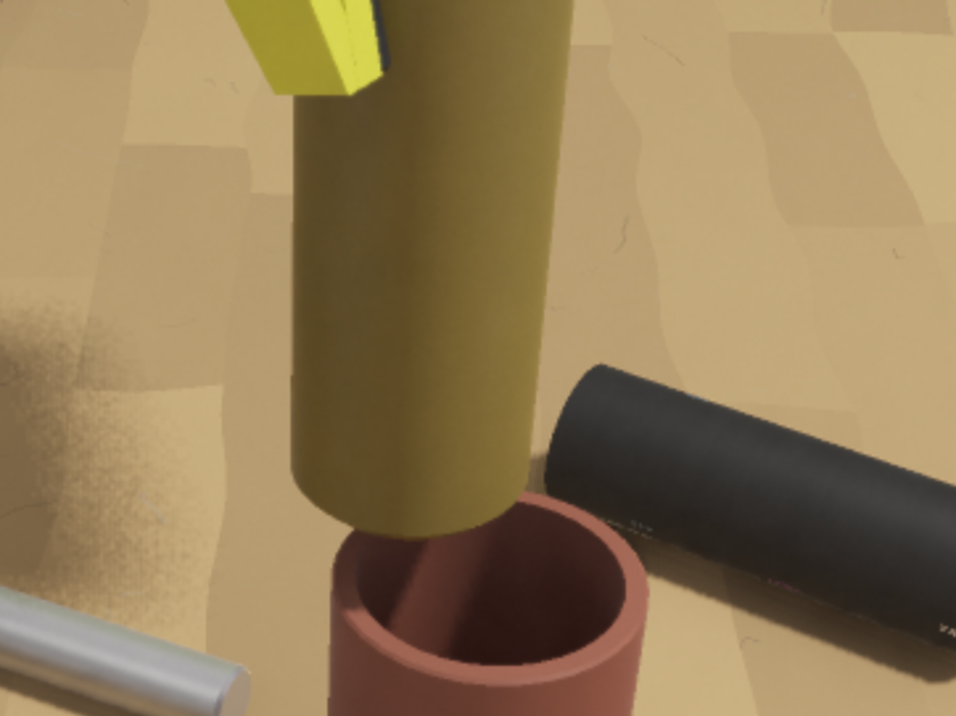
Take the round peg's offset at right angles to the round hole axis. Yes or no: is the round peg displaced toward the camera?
No
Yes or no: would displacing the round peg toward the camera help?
Yes
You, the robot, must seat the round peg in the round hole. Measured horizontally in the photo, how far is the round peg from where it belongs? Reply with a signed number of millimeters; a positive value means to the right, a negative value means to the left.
-9.3 mm
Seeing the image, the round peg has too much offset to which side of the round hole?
The left
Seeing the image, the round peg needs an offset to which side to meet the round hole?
The right
